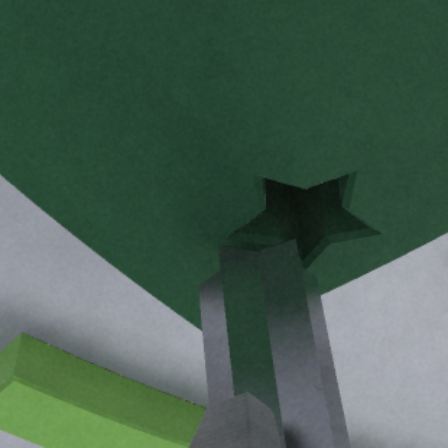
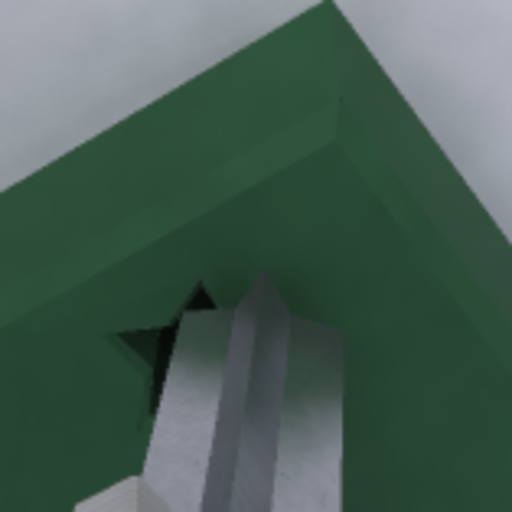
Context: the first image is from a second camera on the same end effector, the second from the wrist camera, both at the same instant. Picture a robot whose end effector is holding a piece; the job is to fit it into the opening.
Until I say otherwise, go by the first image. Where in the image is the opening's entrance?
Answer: [304, 220]
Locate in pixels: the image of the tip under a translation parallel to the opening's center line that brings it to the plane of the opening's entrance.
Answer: [256, 252]
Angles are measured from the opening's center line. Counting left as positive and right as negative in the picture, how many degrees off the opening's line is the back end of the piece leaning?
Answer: -4°
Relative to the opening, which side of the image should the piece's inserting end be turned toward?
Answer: Right
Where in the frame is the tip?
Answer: [256, 265]
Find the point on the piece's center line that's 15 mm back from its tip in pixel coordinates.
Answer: [273, 384]
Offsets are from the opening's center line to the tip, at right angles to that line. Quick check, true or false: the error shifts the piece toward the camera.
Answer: False
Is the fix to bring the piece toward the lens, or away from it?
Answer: Toward the lens, 5 mm.
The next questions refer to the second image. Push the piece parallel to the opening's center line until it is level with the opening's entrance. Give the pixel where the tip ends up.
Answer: [263, 321]
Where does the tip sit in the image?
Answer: [263, 339]
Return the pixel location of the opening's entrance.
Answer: [200, 367]
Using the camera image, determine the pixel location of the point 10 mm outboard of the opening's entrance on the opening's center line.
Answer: [191, 475]
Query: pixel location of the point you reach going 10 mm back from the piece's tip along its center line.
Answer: [250, 433]
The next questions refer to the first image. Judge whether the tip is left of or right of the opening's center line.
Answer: Left
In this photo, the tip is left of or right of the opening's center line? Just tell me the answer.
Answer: Left
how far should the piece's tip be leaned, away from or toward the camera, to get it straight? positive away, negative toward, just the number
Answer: +7°
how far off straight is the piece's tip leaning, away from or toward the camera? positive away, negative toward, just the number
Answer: -7°
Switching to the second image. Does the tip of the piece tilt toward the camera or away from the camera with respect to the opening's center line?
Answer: Away
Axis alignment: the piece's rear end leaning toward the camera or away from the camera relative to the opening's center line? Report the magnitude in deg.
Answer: 6° toward
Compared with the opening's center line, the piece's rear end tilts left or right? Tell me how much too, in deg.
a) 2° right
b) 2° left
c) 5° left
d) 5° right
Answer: c
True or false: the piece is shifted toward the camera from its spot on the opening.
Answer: True
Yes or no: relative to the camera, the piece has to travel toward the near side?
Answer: No
